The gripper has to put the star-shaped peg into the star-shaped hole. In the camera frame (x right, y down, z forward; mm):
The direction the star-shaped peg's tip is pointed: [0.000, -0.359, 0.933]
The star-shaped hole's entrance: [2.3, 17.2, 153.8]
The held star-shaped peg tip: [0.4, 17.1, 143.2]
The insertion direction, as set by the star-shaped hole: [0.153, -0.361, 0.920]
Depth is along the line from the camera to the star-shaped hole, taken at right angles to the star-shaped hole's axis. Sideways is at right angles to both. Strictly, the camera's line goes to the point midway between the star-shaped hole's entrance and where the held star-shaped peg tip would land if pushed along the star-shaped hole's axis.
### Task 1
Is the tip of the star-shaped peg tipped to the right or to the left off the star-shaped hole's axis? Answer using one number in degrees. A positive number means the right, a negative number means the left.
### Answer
-8
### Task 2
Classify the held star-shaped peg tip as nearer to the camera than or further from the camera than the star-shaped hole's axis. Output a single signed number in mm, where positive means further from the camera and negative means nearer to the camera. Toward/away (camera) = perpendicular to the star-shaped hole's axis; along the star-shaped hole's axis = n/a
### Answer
-3.7
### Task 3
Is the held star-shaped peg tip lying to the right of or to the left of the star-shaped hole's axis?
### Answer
left
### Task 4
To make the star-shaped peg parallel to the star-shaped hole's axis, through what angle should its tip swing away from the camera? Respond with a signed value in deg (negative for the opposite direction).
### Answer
-3
